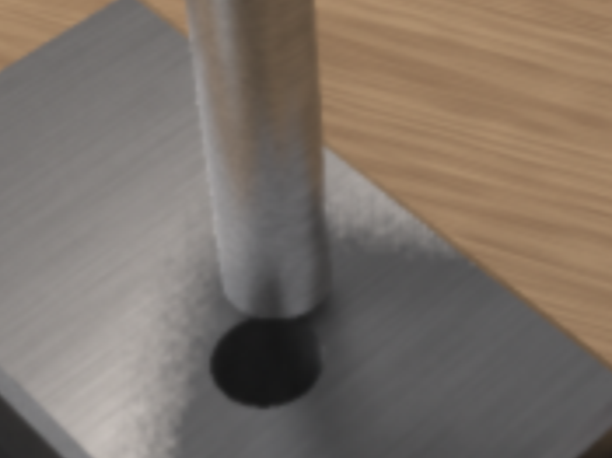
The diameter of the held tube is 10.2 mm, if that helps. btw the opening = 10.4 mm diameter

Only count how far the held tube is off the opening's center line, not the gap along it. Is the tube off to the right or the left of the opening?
It's off to the right.

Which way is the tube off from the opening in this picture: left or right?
right

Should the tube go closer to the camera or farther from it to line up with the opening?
Closer

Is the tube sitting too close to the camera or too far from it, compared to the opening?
Too far

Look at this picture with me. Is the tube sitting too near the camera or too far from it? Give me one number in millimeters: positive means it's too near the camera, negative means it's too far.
-9 mm

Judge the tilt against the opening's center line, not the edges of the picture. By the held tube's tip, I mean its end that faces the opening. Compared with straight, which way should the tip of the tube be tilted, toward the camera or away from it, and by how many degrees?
Away from the camera, 6°

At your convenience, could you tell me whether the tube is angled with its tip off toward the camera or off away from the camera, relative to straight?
Toward

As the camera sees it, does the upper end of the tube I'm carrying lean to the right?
Yes

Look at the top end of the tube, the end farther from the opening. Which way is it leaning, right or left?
Right

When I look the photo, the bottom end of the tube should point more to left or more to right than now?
right
